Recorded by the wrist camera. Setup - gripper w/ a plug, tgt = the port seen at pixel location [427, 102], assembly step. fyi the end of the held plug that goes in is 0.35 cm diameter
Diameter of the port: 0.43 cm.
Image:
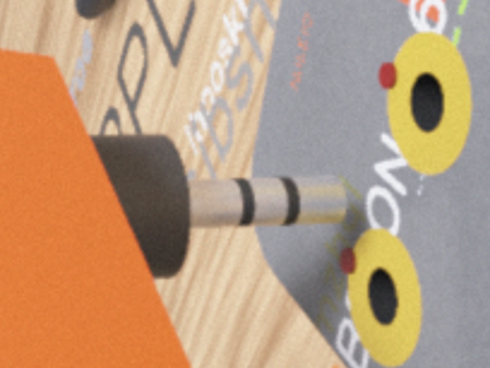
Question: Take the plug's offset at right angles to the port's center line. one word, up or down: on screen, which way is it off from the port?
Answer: down
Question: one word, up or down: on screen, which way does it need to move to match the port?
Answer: up
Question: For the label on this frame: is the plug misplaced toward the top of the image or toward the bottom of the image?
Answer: Bottom
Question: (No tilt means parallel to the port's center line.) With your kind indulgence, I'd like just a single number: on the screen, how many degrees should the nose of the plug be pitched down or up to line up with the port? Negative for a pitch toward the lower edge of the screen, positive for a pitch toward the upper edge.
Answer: -2°
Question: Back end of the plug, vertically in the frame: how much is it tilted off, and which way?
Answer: 2°, down
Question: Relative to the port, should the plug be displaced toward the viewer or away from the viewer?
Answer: Toward the viewer
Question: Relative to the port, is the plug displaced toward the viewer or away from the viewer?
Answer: Away from the viewer
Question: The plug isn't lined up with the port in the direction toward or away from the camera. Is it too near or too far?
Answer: Too far
